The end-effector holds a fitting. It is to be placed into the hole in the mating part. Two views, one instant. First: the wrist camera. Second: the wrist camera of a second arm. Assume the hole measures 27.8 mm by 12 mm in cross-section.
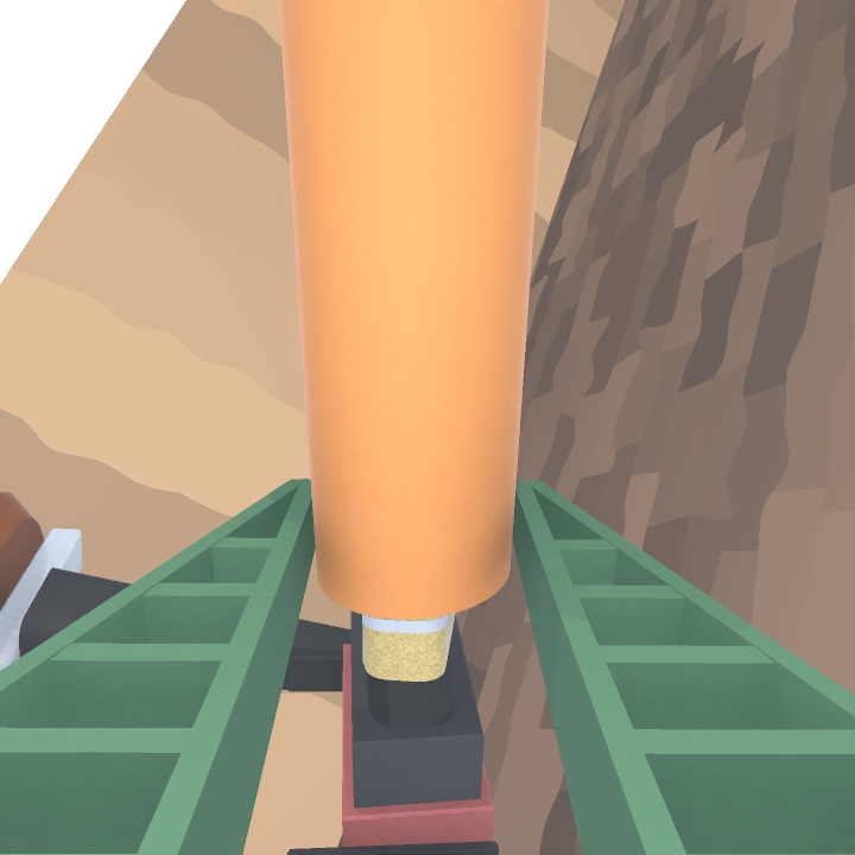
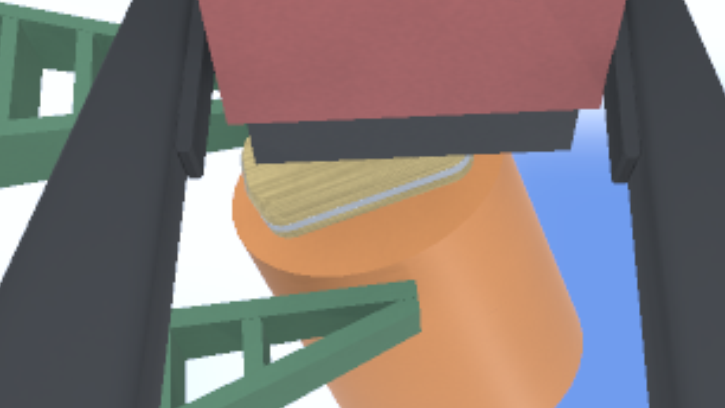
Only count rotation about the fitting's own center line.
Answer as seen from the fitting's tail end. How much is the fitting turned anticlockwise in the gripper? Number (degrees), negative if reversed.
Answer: -7
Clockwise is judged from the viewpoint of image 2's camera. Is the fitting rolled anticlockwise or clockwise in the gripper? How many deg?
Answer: 7 degrees anticlockwise
